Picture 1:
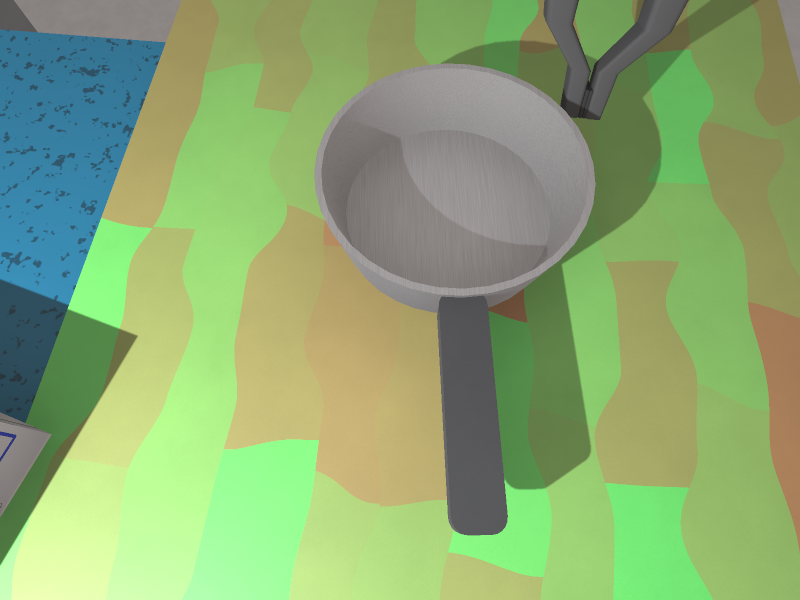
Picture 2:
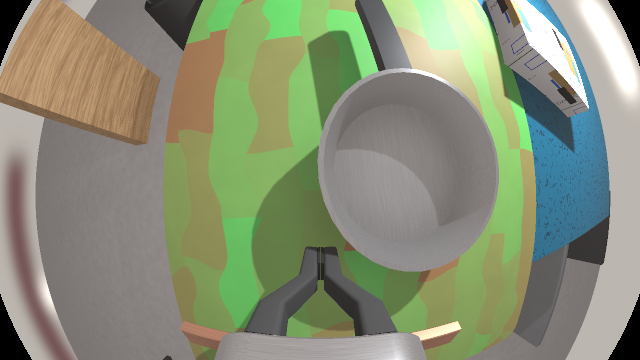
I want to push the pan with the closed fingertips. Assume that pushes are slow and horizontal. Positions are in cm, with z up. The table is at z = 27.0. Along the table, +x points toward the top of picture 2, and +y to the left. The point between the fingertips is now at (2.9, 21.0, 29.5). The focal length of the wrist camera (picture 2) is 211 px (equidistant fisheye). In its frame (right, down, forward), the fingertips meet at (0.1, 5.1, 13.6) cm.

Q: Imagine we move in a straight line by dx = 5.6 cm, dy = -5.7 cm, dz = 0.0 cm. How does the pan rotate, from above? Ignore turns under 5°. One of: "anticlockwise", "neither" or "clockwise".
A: neither

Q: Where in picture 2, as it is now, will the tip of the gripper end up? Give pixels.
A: (403, 172)

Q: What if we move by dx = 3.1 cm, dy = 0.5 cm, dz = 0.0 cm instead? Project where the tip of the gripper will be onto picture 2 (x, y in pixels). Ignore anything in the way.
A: (312, 210)
